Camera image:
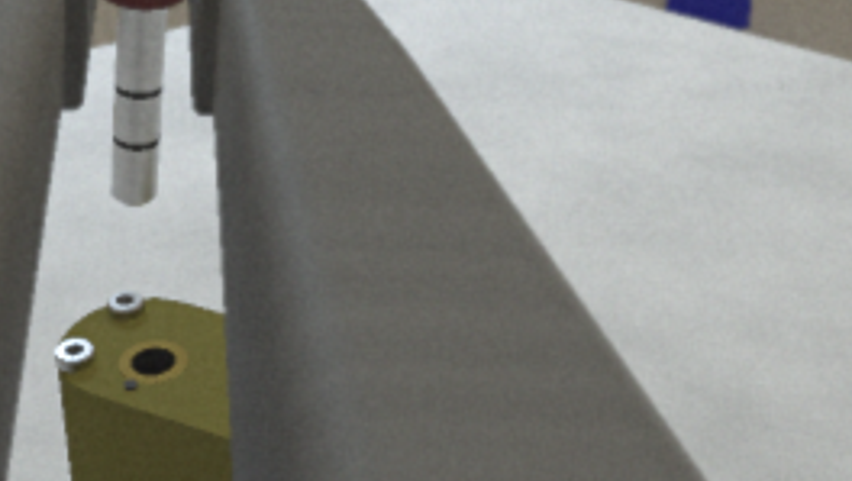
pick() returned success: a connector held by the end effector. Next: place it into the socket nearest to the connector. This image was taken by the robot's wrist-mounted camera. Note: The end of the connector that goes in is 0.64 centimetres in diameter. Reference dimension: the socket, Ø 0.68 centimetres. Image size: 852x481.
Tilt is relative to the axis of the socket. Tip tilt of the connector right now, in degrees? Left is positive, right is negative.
+7.1°

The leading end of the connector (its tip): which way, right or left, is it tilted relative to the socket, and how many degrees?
Left, 7.1°

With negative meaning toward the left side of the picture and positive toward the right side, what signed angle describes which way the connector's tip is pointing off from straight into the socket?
-7.1°

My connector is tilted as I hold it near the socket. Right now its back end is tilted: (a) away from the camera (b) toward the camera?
b

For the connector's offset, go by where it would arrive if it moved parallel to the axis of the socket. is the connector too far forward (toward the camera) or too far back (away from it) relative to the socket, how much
too far forward, 6.8 mm

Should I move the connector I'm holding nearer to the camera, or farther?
I should move it farther.

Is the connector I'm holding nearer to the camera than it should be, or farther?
It's nearer than it should be.
